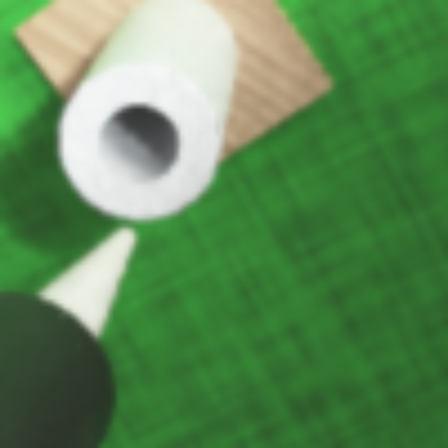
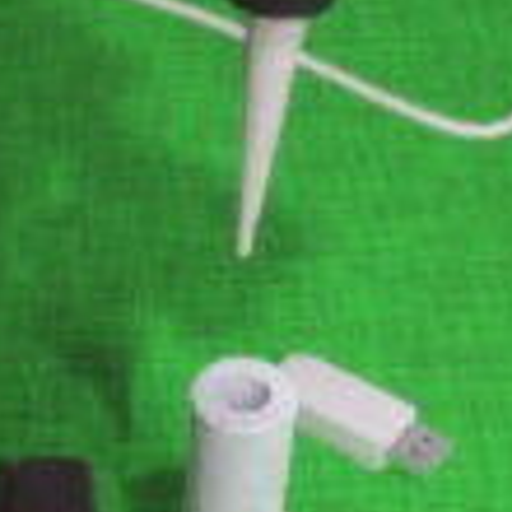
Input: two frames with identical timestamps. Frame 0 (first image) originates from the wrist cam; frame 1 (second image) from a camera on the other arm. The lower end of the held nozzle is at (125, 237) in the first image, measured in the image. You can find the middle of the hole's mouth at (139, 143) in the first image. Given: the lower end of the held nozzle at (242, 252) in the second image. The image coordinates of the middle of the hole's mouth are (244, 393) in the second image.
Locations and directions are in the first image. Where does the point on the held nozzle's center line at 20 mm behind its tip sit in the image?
(83, 295)

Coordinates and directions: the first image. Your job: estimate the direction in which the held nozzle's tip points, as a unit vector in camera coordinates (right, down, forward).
[0.17, -0.44, 0.88]

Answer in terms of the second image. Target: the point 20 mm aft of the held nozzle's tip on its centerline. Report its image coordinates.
(257, 146)

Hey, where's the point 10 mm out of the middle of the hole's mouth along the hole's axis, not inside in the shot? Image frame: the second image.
(248, 354)

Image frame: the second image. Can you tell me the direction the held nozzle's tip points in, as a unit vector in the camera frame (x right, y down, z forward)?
[-0.04, 0.72, 0.70]

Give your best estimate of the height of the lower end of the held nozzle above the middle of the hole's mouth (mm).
34.1 mm

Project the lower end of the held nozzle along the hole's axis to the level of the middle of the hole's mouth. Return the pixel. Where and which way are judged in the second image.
(229, 394)

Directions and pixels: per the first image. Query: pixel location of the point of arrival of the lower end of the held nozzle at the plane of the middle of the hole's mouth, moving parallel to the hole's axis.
(151, 161)

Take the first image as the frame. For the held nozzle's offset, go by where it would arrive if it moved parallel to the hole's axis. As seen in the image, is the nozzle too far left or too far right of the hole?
Too far right

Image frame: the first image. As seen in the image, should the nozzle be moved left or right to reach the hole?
Left

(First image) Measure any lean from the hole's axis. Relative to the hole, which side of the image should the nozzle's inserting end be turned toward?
Left

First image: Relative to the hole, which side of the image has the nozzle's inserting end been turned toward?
Right

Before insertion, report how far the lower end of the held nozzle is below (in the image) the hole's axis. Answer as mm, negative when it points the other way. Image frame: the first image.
2.3

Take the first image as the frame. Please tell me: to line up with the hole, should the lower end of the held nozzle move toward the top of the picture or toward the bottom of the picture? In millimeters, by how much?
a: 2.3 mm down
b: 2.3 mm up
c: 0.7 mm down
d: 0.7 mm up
b

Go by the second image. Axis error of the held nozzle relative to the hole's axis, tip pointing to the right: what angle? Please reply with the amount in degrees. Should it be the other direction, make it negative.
-3
